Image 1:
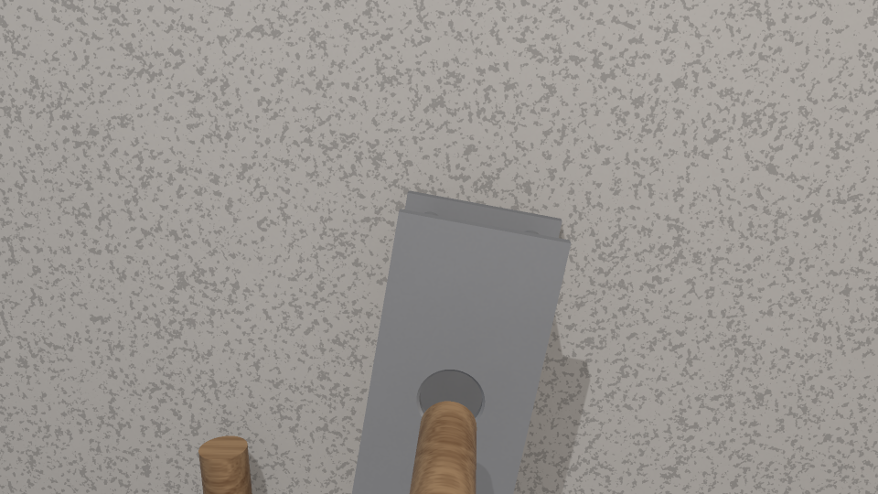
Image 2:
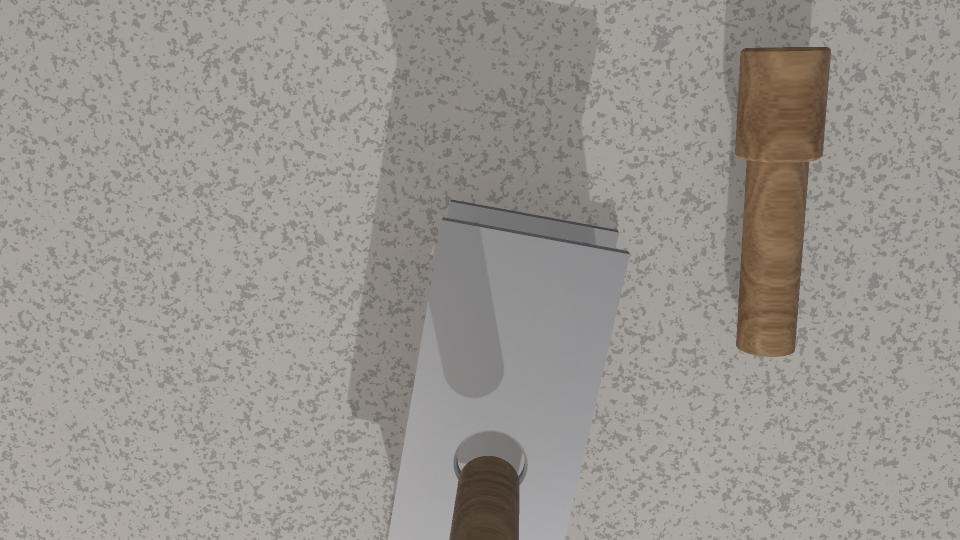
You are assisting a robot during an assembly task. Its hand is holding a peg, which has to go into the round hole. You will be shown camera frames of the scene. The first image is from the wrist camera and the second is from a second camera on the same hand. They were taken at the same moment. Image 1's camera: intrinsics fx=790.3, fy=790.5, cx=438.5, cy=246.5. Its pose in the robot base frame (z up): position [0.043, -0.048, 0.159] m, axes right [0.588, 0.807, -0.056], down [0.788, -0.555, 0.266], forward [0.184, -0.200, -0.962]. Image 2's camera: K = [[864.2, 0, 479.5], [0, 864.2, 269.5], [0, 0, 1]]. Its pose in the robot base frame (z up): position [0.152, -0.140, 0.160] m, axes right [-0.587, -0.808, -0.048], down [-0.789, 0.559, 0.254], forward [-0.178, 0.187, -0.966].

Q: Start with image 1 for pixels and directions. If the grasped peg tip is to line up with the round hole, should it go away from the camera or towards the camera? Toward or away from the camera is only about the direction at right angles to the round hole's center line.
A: Towards

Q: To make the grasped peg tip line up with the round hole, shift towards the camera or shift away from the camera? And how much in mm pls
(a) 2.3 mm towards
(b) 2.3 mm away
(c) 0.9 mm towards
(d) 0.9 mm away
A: c

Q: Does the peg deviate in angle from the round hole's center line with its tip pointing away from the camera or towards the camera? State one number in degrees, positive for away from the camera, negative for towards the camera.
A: 0
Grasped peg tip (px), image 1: (448, 426)
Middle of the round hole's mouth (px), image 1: (450, 401)
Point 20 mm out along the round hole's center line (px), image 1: (445, 454)
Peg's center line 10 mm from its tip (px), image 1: (446, 455)
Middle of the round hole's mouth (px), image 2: (490, 464)
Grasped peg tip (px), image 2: (488, 483)
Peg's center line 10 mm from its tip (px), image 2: (486, 515)
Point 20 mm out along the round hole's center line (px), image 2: (485, 524)
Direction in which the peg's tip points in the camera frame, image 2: [0.05, -0.26, 0.96]
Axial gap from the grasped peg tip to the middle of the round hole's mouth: 8.7 mm
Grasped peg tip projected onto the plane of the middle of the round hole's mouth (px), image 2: (490, 459)
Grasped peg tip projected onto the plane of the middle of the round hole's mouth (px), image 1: (450, 405)

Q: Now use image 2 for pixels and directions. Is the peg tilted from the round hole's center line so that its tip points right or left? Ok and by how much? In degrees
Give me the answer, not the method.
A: 0°
